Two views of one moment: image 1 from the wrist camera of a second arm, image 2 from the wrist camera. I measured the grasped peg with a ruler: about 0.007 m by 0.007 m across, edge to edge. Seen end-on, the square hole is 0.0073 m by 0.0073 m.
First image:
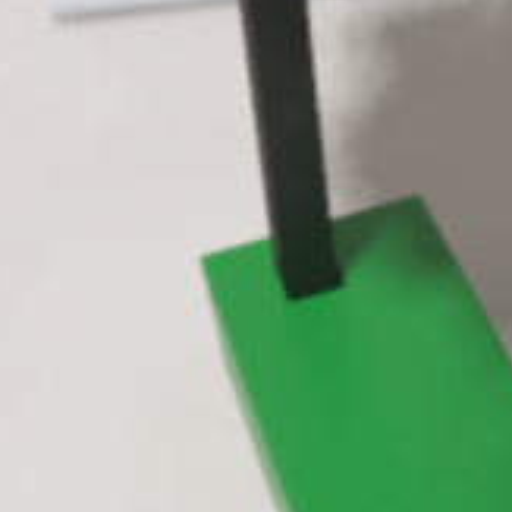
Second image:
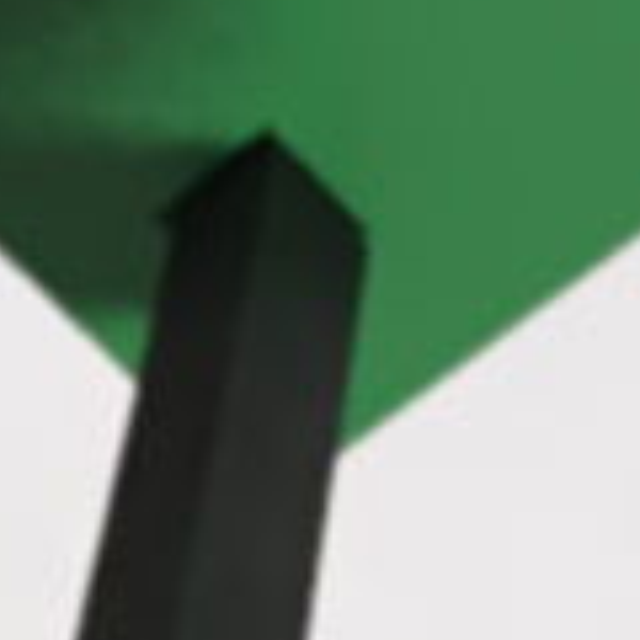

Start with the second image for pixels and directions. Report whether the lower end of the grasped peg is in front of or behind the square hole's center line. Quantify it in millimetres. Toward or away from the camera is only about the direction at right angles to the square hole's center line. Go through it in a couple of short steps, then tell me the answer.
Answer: The second image: leading end at (271, 237), square hole at (261, 224)
The first image: leading end at (305, 276), square hole at (311, 276)
Let g be the gap along the axis, d the offset away from the second image's camera, and s the offset to the right in the second image
s ≈ 0.6 mm
In the second image it looks 0.5 mm out along the axis: 0.5 g + 0.86 d = 0.5
In the first image it looks 0.1 mm out along the axis: 0.78 g + 0.41 d - 0.48 s = 0.1
Solving: g = 0.3 mm, d = 0.4 mm
Final answer: behind, 0.4 mm
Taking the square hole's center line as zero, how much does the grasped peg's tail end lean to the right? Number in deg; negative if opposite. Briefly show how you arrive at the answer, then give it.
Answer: Leading end at (271, 237)
30 mm back along its center line: (203, 580)
If it were straight, that would be at (224, 599)
The difference has a component of 23.1 px to the left
At about 23.09 px/mm, that's 23.1 / 23.09 = 1.0 mm
Its tail end leans asin(1.0 / 30) = 2° that way, so its leading end points to the right
Final answer: -2
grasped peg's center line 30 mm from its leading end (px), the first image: (282, 81)
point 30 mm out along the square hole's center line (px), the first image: (277, 85)
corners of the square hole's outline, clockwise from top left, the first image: (278, 267), (330, 252), (345, 285), (291, 300)
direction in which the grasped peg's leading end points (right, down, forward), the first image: [-0.01, 0.74, 0.67]
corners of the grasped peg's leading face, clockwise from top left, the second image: (172, 228), (276, 144), (371, 246), (266, 327)
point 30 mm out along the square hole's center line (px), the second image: (212, 584)
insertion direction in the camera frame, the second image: [0.08, -0.72, 0.69]
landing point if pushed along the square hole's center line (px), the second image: (272, 234)
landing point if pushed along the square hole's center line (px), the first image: (306, 278)
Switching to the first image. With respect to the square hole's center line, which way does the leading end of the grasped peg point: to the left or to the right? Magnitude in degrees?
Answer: left, 2°
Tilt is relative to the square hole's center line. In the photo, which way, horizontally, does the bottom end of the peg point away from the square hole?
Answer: Left
